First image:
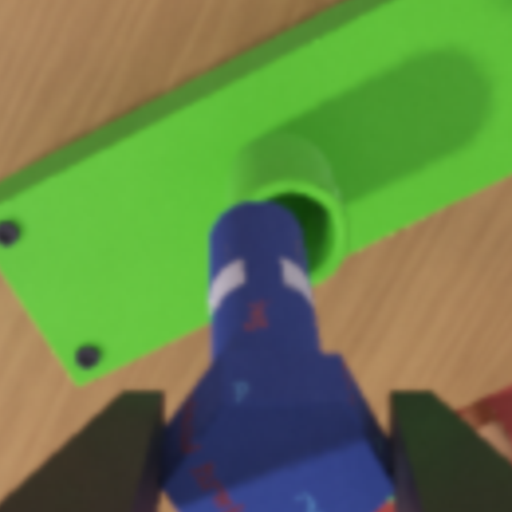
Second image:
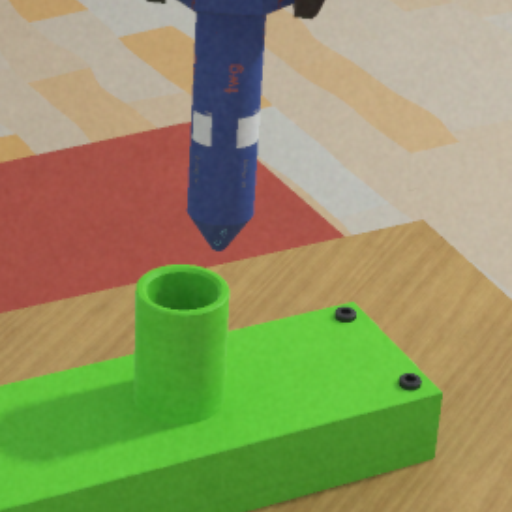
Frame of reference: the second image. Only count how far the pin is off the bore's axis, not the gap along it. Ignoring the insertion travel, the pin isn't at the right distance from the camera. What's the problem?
It's too close to the camera.
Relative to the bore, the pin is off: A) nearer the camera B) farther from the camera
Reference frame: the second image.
A
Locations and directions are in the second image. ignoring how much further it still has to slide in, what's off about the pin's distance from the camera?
it's too close
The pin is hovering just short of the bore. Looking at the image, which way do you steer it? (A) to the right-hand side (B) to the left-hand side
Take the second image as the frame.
B
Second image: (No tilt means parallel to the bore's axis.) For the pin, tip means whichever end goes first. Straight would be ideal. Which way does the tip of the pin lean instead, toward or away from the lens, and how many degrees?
Toward the lens, 7°
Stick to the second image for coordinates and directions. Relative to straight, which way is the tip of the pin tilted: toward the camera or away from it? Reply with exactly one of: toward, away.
toward
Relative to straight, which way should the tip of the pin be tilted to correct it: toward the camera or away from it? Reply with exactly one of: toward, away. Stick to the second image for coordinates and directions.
away
